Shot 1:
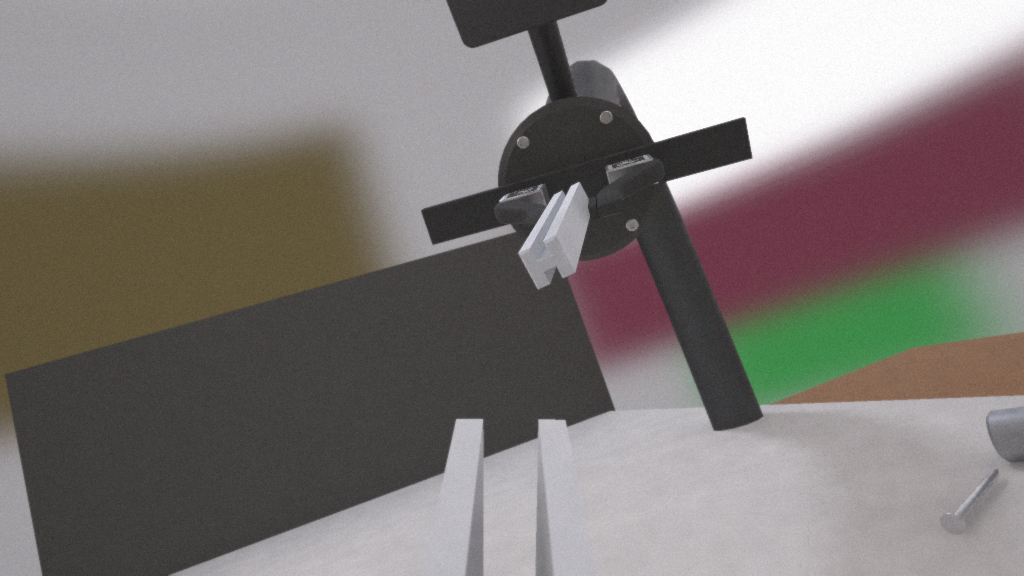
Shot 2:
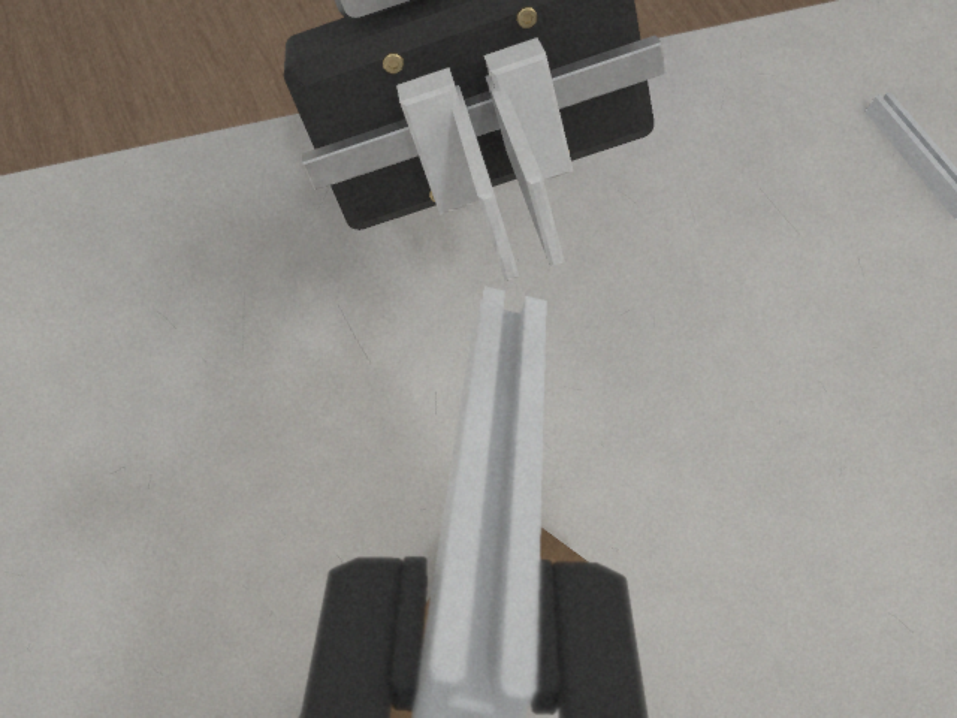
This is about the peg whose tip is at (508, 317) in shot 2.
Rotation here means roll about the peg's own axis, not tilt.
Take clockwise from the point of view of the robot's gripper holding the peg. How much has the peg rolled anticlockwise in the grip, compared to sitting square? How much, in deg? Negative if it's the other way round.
-12
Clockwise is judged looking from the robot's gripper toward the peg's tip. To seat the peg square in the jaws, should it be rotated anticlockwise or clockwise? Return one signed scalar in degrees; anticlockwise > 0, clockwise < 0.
12
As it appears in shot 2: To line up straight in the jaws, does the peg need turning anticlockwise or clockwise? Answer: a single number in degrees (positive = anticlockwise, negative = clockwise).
12
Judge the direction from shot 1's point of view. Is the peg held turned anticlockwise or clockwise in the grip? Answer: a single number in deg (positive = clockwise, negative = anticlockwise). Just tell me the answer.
-12
